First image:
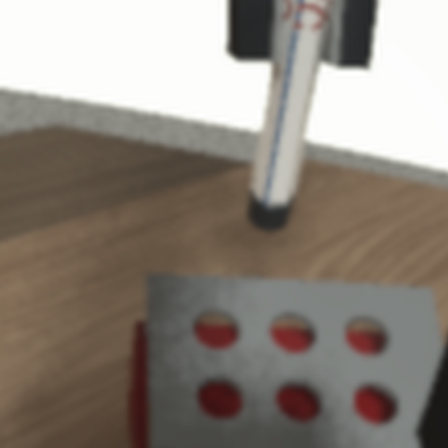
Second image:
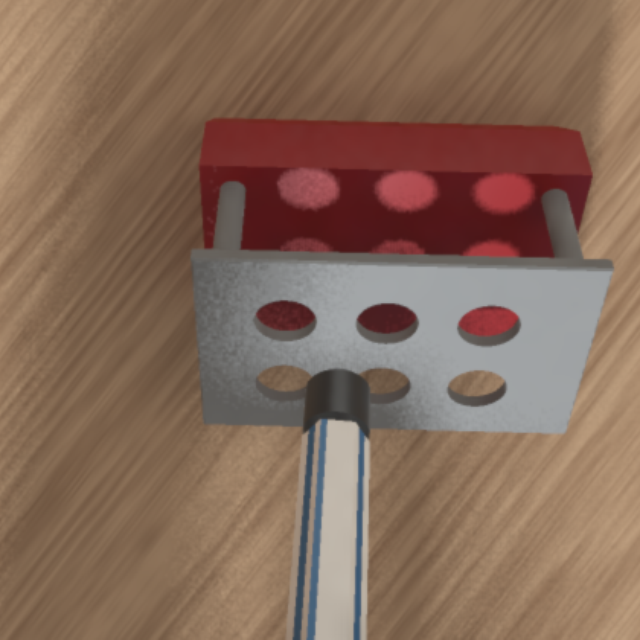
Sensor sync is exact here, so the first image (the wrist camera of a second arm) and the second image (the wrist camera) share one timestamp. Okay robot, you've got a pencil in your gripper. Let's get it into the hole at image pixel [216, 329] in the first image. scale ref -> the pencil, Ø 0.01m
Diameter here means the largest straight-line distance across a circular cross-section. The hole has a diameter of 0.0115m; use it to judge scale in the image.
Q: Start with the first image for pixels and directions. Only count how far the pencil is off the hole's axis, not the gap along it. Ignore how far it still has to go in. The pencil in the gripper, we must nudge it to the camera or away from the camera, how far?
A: To the camera, 17 mm.
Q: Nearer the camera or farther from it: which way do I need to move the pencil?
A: Nearer the camera.
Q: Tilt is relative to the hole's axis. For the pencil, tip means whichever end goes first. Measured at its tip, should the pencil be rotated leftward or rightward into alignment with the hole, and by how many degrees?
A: Leftward, 3.4°
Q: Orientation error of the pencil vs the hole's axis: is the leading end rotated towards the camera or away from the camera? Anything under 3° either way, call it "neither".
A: neither
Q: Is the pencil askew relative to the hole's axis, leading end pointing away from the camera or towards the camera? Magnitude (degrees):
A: towards, 1.9°
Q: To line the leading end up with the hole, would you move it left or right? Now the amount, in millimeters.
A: left, 4 mm
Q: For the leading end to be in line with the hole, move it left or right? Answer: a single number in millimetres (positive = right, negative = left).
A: -4
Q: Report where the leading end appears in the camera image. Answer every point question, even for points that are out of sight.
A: (267, 218)
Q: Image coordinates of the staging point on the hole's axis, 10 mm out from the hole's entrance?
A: (223, 306)
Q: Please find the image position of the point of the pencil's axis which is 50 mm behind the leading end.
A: (298, 51)
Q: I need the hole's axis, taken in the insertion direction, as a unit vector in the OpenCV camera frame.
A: [-0.03, 0.48, 0.88]
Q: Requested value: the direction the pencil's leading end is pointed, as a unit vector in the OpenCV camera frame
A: [0.02, 0.52, 0.85]
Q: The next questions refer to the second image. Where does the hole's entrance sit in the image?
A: (285, 321)
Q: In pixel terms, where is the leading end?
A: (338, 385)
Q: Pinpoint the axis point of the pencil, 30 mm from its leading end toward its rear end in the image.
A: (329, 570)
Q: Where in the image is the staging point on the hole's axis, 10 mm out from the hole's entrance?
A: (283, 366)
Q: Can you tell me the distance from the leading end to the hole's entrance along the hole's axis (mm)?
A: 25 mm
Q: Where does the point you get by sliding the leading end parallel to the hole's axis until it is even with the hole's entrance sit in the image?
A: (337, 266)
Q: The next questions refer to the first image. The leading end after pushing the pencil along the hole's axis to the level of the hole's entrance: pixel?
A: (249, 279)
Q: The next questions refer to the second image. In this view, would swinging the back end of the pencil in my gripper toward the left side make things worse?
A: Yes
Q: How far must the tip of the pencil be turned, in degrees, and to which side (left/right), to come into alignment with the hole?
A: 2.7 degrees, left
